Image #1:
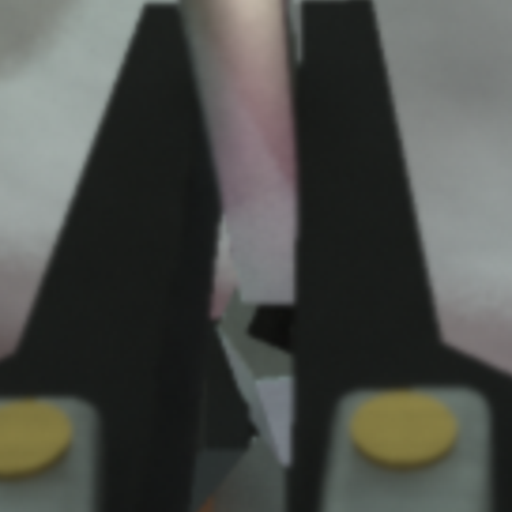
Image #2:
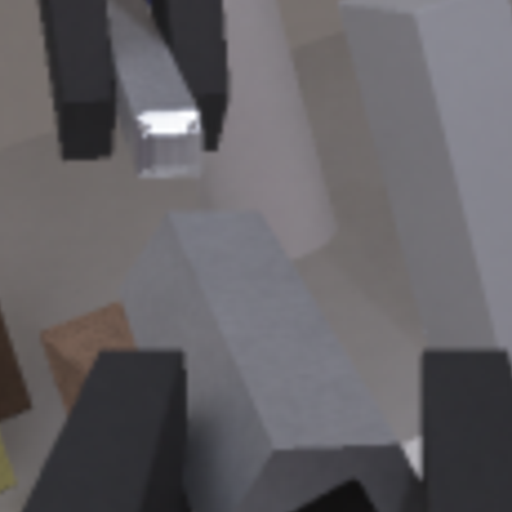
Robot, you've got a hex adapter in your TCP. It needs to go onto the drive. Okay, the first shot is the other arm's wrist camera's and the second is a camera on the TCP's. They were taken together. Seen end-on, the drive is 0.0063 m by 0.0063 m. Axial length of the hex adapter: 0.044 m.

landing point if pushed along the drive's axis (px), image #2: (171, 184)
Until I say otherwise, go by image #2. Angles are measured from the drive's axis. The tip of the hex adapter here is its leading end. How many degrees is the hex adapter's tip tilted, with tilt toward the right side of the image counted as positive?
-2°
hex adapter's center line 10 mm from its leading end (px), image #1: (291, 342)
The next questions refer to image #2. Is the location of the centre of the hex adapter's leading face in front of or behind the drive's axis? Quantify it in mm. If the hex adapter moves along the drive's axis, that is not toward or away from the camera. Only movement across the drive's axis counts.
3 mm behind
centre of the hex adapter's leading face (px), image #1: (285, 318)
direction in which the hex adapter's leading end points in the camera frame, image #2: [-0.26, -0.34, 0.91]
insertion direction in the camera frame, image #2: [-0.23, -0.34, 0.91]
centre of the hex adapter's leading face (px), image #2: (210, 286)
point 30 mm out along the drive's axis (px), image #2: (214, 259)
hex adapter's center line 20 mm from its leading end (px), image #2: (256, 384)
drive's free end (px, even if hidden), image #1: (276, 273)
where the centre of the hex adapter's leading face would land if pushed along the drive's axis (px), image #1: (275, 236)
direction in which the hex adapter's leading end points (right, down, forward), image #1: [-0.04, -0.50, -0.87]
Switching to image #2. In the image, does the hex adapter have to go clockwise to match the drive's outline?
Yes.
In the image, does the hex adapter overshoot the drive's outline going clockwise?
No.
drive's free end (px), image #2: (170, 149)
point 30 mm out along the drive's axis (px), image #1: (287, 357)
